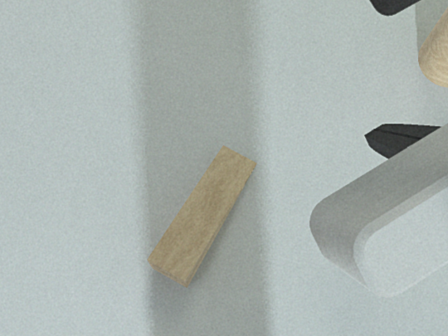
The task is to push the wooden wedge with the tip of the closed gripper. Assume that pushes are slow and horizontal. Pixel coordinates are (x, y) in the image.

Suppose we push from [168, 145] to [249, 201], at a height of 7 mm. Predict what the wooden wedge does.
It slides, and turns clockwise by about 40° (seen from above).
